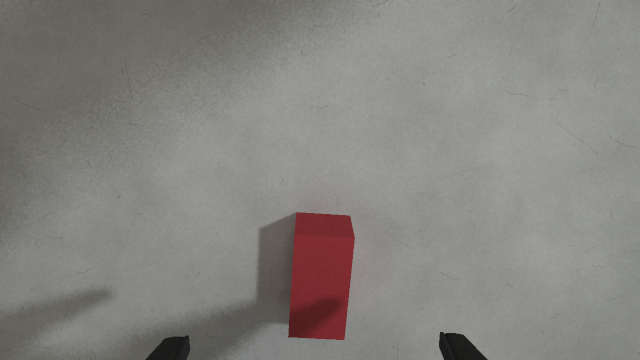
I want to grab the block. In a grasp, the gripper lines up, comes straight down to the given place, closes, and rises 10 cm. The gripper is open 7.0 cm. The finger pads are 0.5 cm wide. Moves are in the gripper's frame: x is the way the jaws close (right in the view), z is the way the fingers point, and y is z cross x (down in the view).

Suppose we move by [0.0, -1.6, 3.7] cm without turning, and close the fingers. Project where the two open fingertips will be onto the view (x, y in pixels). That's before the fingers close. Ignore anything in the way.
[213, 235] and [416, 233]

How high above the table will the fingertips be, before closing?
3.1 cm

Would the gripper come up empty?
Yes

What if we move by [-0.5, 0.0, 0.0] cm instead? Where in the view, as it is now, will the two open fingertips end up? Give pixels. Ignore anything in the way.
[171, 342] and [420, 339]

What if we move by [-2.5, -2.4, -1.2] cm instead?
[63, 289] and [355, 286]

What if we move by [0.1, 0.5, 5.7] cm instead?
[227, 263] and [403, 262]
